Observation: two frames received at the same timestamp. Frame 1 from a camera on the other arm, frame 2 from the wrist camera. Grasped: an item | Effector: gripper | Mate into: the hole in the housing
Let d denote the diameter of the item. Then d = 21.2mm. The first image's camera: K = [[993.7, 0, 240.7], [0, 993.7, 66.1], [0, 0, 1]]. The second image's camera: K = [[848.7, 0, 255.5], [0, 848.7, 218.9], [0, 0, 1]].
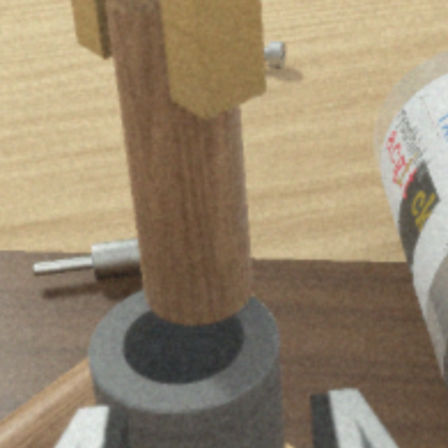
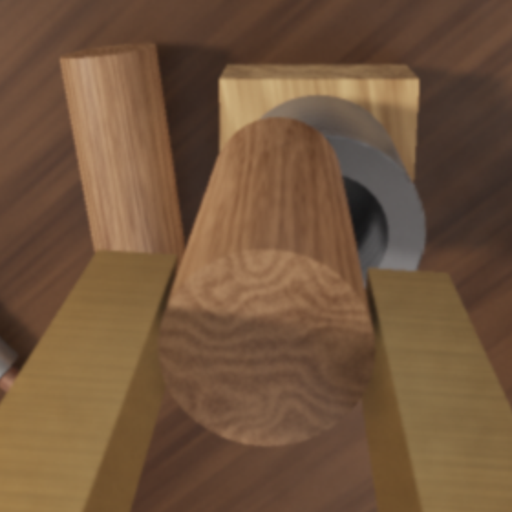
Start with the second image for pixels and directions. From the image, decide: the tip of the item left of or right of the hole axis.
Left

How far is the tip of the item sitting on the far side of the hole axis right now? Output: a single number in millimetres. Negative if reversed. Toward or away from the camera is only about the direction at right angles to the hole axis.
-11

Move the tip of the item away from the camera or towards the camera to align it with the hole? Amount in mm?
Away, 11 mm
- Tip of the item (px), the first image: (199, 288)
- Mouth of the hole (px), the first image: (183, 339)
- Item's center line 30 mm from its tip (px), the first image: (185, 157)
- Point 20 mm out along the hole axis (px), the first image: (173, 251)
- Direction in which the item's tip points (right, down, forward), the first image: [0.06, 0.89, 0.45]
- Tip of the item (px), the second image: (277, 179)
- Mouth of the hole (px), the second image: (323, 236)
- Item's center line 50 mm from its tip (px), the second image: (269, 299)
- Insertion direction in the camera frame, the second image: [0.04, -0.31, 0.95]
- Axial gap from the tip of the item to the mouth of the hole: 1 mm
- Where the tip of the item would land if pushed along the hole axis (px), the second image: (277, 177)
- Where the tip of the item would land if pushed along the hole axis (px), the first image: (199, 293)

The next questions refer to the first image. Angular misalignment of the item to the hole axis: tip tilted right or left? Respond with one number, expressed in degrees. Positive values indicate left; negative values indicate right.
0
